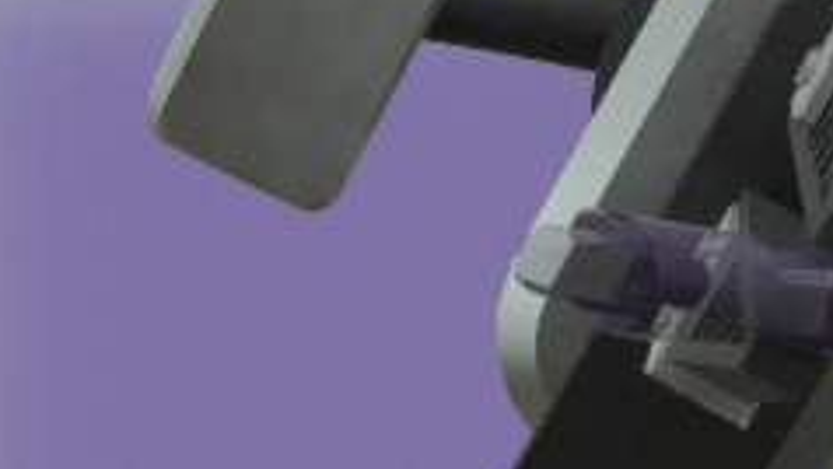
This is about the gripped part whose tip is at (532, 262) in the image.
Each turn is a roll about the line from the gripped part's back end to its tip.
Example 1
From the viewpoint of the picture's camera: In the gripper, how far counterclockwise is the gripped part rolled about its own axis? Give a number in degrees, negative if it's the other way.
+16.2
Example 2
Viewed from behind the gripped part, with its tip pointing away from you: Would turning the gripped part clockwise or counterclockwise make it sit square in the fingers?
counterclockwise
